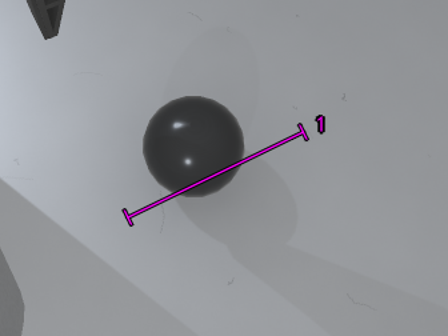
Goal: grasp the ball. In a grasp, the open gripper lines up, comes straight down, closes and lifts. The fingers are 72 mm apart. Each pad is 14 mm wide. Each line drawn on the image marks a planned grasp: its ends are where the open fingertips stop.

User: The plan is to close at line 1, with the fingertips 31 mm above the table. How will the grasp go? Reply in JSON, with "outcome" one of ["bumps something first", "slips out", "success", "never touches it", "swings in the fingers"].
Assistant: {"outcome": "slips out"}
